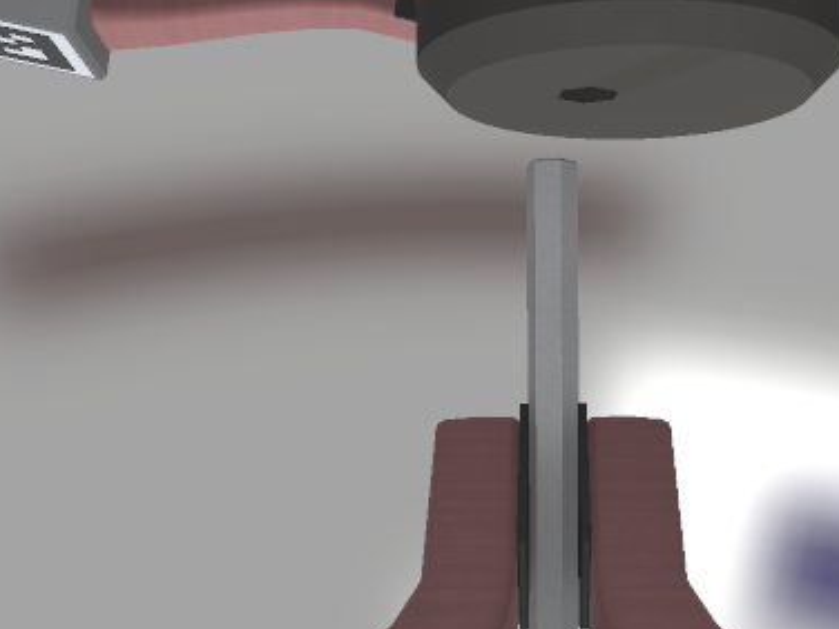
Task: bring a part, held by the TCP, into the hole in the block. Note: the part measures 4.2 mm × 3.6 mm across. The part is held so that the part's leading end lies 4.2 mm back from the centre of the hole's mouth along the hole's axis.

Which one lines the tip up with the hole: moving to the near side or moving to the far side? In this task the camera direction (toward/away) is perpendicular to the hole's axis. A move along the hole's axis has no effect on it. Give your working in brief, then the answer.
Tip at (552, 162), hole at (587, 95)
Gap along the axis ≈ 4.2 mm
Pushed straight in, it lands at (551, 107)
Its miss has a component of 12.1 px to the far side
Scale that way ≈ 3.27 px/mm
Offset = 12.1 / 3.27 = 3.7 mm
=> Near side
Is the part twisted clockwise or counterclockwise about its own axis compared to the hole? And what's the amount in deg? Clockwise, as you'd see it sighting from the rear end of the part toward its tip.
Clockwise, 13°
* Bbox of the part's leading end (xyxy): [527, 157, 576, 167]
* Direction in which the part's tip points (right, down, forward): [0.00, -1.00, -0.08]
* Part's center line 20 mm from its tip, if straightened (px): (553, 415)
